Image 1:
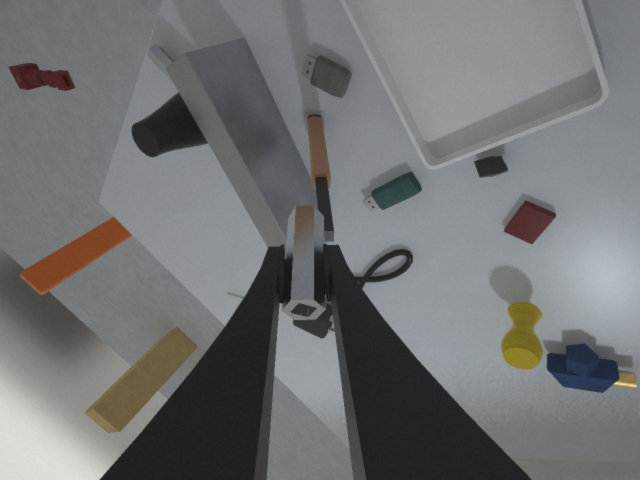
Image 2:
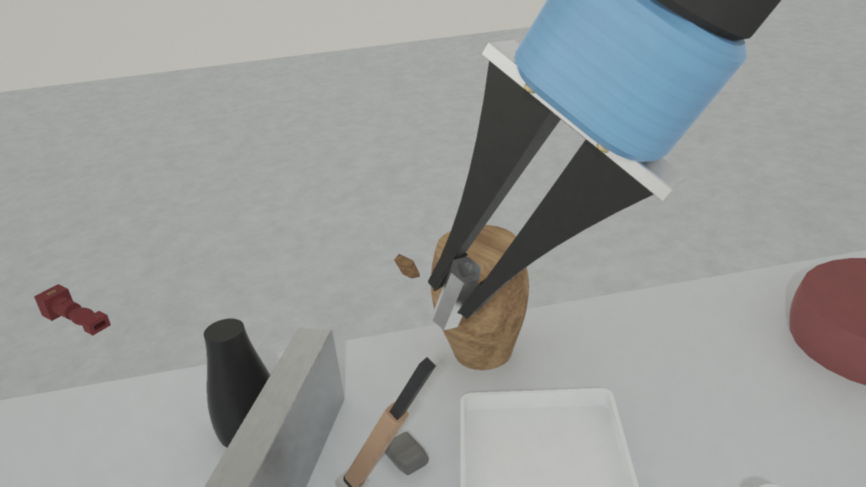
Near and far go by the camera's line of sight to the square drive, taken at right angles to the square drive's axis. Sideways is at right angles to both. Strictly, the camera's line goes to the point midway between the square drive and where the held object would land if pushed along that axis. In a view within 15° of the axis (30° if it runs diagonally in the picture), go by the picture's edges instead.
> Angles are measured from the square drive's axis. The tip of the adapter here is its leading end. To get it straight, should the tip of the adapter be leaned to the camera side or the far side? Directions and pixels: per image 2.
Lean it 9° to the camera side.
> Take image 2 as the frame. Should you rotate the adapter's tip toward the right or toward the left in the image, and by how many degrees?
Toward the left, 5°
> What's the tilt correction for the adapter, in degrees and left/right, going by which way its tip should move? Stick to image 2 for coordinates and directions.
5° left
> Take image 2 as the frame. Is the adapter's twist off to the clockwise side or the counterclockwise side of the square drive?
clockwise
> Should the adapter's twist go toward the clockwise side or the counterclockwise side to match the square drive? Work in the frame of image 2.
counterclockwise
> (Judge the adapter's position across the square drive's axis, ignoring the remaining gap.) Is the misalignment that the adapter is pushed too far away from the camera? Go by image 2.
Yes
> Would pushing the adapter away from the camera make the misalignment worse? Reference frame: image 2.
Yes
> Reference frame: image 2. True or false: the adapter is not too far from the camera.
False
